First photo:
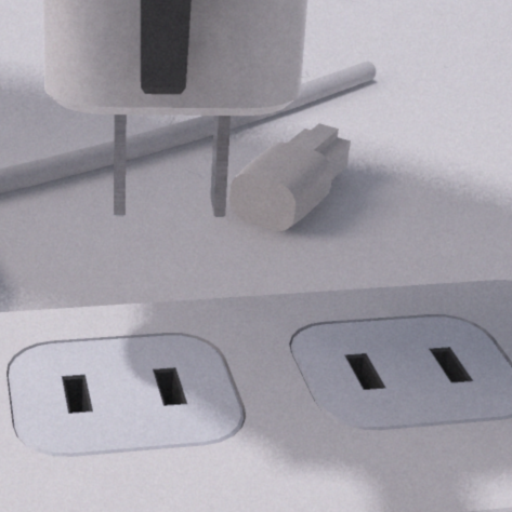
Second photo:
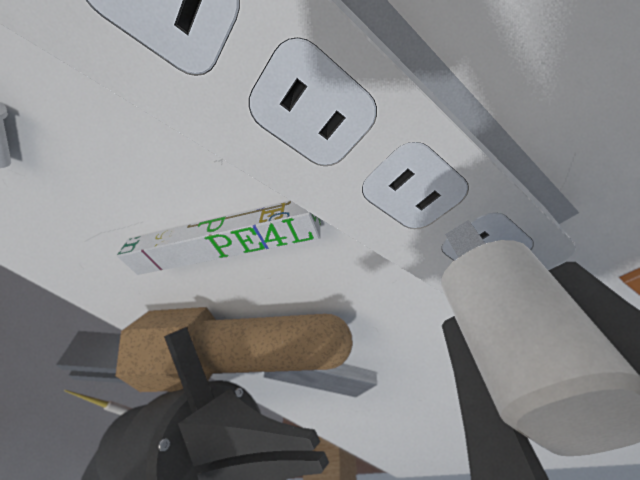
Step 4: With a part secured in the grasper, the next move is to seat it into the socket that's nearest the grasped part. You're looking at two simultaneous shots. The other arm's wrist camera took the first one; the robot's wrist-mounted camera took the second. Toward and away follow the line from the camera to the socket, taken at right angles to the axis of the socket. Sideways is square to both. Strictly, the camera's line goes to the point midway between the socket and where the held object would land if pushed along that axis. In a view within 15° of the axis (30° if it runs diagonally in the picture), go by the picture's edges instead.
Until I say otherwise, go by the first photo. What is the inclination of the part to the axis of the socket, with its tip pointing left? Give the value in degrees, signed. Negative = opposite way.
-1
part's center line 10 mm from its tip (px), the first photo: (170, 135)
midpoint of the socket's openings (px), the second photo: (415, 190)
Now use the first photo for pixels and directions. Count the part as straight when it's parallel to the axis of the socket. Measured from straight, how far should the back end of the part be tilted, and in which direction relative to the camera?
6°, toward the camera
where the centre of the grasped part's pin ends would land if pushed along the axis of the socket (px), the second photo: (443, 188)
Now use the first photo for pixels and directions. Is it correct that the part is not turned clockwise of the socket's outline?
No
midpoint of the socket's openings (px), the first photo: (123, 389)
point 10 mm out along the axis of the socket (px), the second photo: (421, 210)
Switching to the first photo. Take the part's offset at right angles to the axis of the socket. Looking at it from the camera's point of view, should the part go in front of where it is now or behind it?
front
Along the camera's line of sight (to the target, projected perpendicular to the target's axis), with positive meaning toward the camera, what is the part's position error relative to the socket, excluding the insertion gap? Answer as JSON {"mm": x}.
{"mm": -7.3}
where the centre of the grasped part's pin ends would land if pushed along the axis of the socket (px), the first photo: (160, 359)
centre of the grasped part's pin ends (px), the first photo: (168, 208)
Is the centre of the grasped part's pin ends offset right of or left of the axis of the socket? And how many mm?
right, 4.8 mm
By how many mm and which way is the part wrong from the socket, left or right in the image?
4.8 mm right
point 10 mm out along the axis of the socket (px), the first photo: (125, 329)
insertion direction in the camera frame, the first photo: [-0.03, 0.86, 0.51]
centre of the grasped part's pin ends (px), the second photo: (468, 242)
